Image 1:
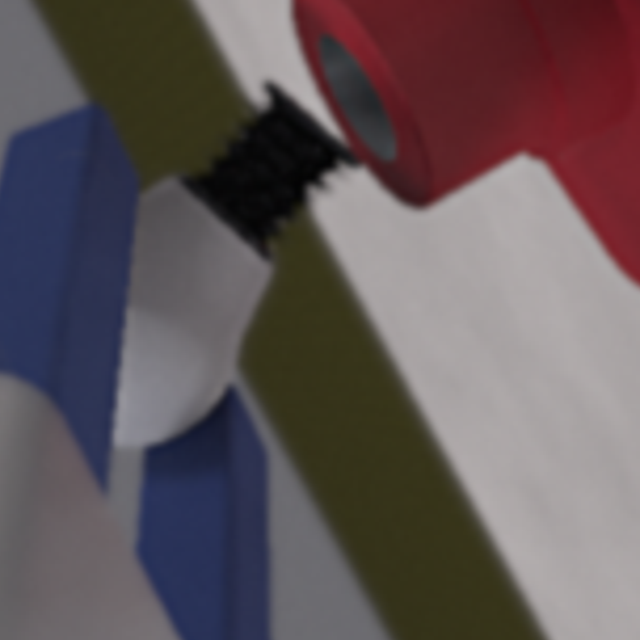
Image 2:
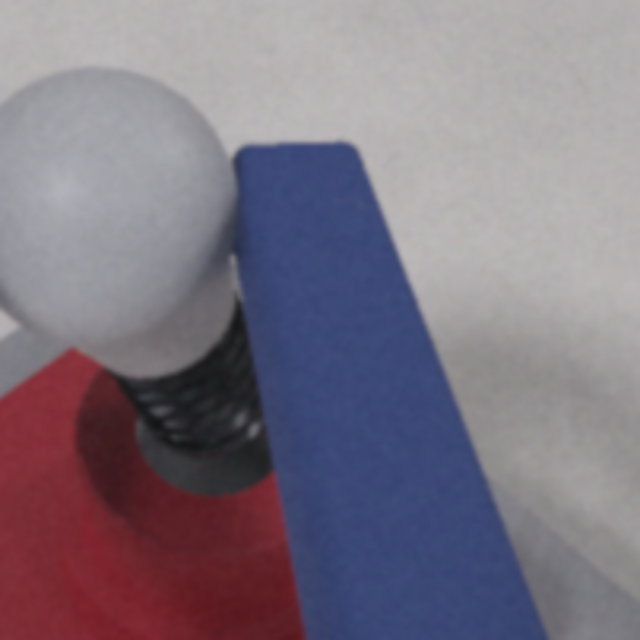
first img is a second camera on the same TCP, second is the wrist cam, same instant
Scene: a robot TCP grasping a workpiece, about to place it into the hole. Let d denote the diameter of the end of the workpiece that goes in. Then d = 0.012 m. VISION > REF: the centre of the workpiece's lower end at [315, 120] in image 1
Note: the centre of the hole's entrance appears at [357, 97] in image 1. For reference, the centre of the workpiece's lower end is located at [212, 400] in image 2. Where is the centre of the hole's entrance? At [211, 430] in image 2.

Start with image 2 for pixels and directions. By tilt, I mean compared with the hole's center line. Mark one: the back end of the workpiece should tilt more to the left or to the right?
right
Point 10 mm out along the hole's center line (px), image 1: [260, 152]
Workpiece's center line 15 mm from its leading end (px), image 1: [200, 247]
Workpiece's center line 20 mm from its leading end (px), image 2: [122, 249]
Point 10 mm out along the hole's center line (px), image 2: [215, 362]
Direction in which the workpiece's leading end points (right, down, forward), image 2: [0.39, 0.67, 0.63]
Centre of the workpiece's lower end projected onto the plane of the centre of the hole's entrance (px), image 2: [210, 428]
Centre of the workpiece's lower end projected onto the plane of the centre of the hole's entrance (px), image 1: [356, 97]
